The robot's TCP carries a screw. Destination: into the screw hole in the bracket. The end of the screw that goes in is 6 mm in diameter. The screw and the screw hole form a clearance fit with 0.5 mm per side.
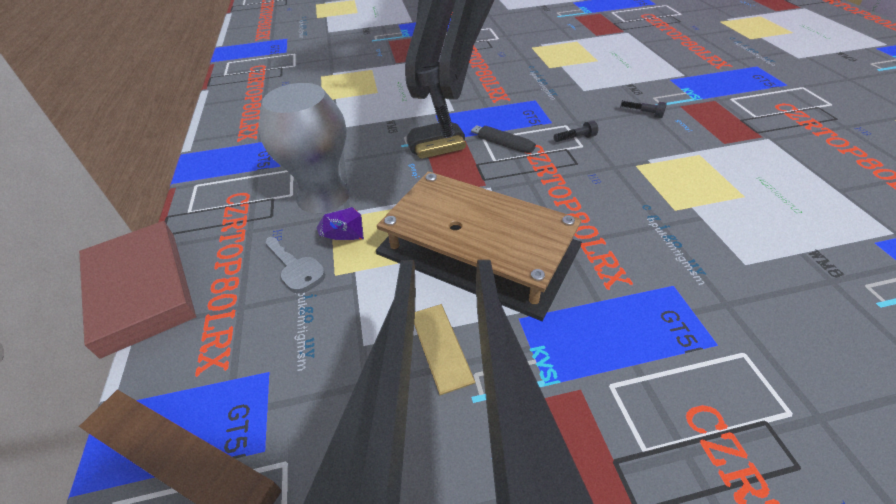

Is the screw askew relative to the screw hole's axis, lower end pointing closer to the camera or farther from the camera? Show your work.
If it were straight, the screw would be seen about 58° from end-on
It's seen about 67° from end-on
Its top leans 67 - 58 = 9° farther from the camera, so its lower end points closer to the camera
So: closer
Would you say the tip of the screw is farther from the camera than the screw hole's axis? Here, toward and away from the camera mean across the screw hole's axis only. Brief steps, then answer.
Lower end at x=448, y=135, screw hole at x=455, y=225
Gap along the axis ≈ 49.0 mm
Pushed straight in, it lands at x=452, y=215
Its miss has a component of 9.7 px farther from the camera
Scale that way ≈ 1.27 px/mm
Offset = 9.7 / 1.27 = 7.6 mm
So: yes
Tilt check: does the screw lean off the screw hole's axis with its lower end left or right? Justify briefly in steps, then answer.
Lower end at x=448, y=135
30 mm back along its center line: x=429, y=70
If it were straight, that would be at x=446, y=71
The difference has a component of 16.2 px left
At about 2.41 px/mm, that's 16.2 / 2.41 = 6.7 mm
Its top leans asin(6.7 / 30) = 13° that way, so its lower end points right
So: right
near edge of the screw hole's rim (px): x=455, y=229
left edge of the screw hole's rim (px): x=448, y=225
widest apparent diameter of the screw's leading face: 13 px
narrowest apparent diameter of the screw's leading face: 5 px
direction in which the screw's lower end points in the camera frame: [0.27, 0.76, 0.59]
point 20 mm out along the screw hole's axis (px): x=454, y=195
